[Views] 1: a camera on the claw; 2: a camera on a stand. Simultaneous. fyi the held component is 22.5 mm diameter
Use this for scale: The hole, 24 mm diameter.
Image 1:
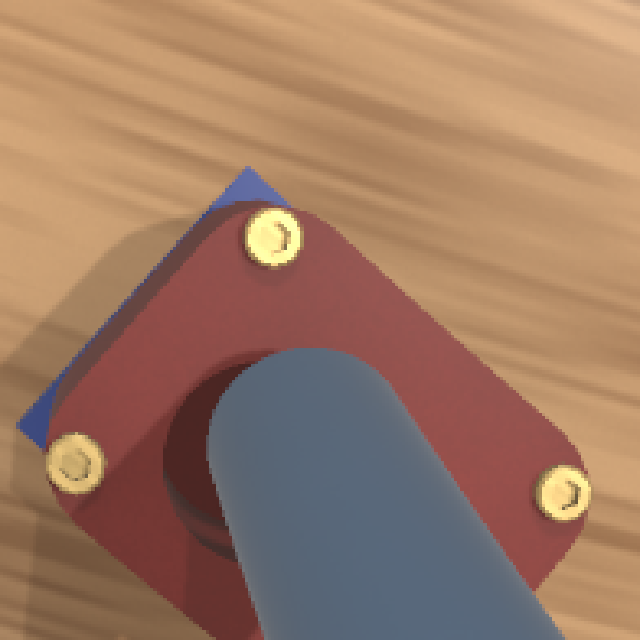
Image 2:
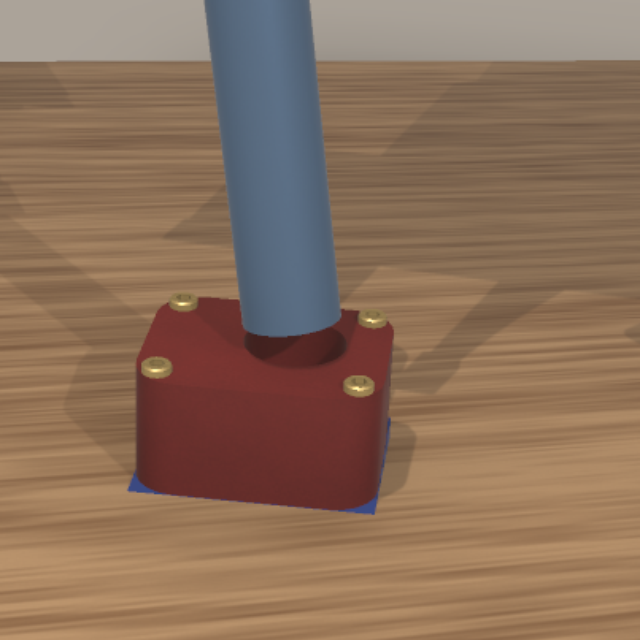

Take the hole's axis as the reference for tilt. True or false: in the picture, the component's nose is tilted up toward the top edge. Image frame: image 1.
True
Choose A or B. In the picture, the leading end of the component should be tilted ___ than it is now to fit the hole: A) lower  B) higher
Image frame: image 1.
A
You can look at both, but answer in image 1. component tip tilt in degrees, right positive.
-2
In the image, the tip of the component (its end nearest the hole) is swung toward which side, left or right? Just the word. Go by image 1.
left
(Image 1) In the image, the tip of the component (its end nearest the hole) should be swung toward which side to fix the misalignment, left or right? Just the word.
right
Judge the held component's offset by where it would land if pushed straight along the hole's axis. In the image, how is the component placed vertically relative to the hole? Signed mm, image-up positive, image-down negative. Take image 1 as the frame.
+3.6 mm
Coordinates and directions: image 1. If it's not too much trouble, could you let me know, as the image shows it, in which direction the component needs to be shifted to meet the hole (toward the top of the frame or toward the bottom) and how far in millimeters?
Toward the bottom of the frame, 3.6 mm
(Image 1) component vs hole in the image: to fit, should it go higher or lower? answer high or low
low
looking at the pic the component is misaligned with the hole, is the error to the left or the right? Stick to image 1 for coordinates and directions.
to the right
